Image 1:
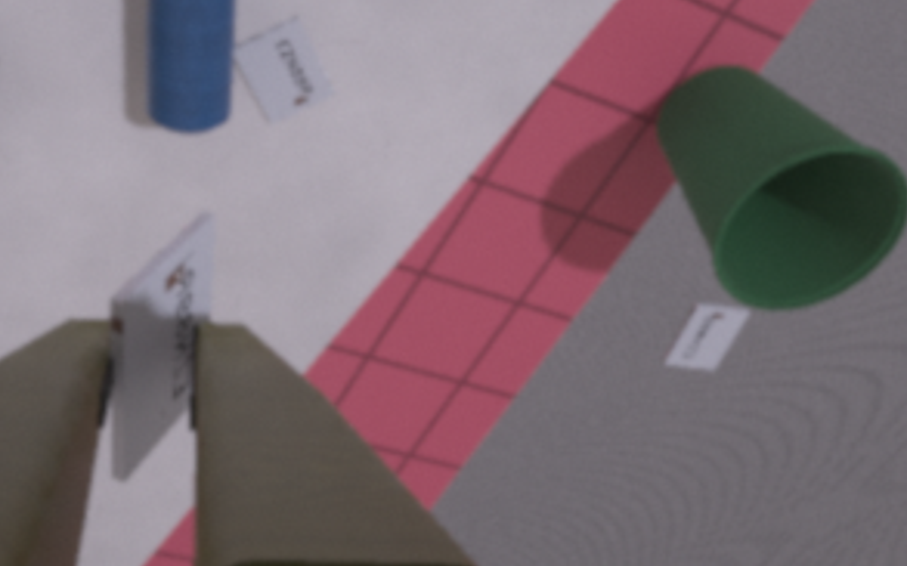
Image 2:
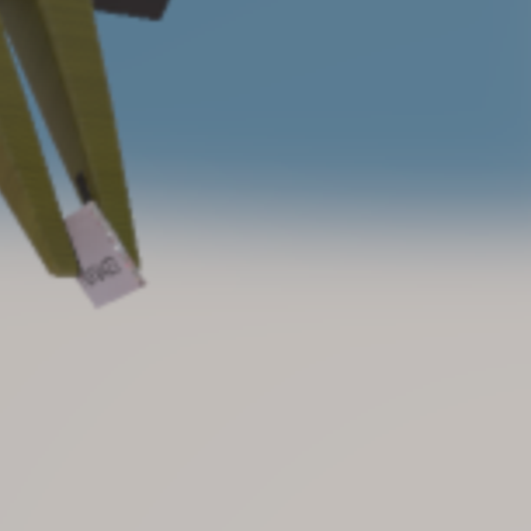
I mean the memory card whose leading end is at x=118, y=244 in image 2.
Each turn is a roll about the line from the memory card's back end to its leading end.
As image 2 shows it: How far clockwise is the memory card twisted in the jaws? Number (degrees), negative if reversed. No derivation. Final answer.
-28
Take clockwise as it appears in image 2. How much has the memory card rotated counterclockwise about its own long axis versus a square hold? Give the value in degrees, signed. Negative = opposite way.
28
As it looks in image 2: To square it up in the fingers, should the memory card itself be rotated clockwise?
yes
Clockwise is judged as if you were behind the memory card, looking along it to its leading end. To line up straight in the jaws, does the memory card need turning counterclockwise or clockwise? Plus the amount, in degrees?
counterclockwise, 28°
